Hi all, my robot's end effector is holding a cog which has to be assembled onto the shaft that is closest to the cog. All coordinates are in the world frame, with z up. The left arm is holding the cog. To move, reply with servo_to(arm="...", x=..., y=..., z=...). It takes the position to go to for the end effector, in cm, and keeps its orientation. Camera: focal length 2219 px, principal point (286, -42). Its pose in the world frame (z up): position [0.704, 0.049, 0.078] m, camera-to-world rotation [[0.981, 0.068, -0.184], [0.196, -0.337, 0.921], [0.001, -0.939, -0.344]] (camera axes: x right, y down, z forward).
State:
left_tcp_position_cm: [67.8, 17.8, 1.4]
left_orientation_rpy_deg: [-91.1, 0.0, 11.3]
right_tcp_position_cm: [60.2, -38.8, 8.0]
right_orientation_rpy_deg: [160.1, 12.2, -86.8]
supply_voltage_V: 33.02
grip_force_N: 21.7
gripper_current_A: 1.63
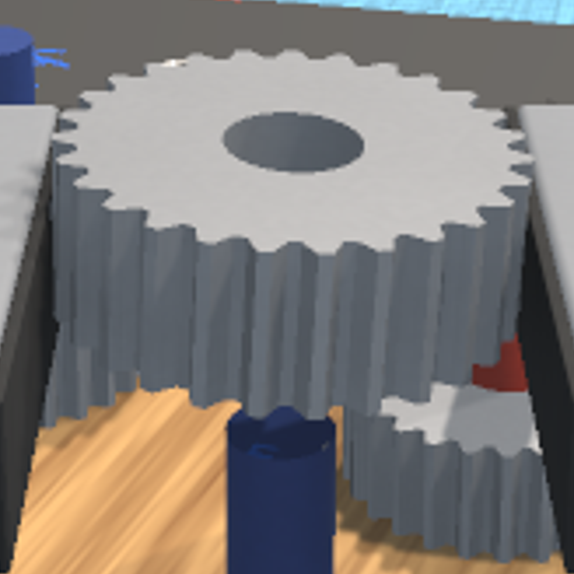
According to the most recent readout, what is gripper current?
1.63 A
